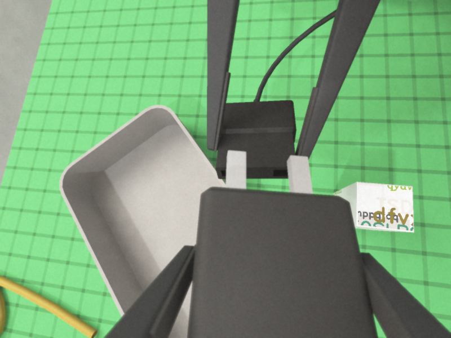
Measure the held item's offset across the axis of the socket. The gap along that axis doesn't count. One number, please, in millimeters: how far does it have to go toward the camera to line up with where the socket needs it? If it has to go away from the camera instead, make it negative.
-16.8 mm

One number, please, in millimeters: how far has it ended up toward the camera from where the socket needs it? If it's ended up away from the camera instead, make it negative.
+16.8 mm

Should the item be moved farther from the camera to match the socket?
Yes

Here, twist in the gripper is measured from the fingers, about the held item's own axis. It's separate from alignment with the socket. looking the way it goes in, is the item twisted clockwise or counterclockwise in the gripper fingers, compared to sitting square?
clockwise

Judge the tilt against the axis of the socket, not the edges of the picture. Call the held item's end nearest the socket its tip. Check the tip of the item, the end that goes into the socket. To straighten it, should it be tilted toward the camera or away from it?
Away from it

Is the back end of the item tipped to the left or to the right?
right

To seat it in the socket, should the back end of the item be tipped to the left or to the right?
left

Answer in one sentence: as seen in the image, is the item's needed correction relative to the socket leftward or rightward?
Its needed correction is leftward.

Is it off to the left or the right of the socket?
right

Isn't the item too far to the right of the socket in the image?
Yes

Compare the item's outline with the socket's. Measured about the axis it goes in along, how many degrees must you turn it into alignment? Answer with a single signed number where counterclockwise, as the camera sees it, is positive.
+13 degrees

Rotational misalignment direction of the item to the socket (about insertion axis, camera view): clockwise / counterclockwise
clockwise

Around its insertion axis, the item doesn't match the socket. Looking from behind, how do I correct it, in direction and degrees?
Counter-clockwise by 13°
